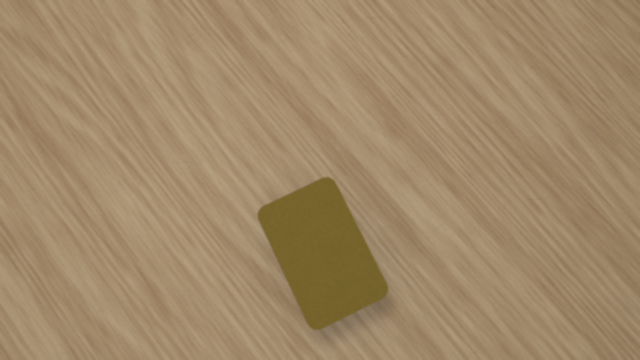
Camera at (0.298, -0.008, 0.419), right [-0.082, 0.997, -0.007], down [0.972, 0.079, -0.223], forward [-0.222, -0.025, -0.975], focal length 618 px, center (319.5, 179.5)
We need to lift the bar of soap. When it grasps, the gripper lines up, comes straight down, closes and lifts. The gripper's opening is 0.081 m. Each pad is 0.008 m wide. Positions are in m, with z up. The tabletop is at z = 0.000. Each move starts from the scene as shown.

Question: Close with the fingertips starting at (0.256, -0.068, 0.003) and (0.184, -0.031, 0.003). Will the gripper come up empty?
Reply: Yes

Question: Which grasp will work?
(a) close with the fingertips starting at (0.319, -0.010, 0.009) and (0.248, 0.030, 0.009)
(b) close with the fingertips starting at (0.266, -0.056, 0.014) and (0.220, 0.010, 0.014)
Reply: (b)

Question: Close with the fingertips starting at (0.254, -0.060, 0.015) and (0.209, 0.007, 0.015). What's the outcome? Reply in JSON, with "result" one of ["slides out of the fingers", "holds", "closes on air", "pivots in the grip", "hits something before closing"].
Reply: {"result": "holds"}

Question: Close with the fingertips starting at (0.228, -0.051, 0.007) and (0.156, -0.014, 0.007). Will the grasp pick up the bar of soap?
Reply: No.

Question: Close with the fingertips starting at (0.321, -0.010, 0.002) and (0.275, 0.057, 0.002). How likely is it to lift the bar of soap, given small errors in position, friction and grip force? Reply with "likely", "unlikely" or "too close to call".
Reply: unlikely

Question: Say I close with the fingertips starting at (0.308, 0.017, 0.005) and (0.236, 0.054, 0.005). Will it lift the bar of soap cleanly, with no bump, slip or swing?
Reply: No.

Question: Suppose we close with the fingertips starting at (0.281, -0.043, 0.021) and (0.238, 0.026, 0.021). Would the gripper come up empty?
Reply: No.

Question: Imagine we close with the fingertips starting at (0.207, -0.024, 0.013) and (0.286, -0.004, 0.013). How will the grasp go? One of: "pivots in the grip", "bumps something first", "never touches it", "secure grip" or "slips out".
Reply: bumps something first

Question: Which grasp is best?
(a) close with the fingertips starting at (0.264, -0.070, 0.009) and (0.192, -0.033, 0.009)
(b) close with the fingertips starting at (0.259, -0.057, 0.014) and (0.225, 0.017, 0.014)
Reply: (b)
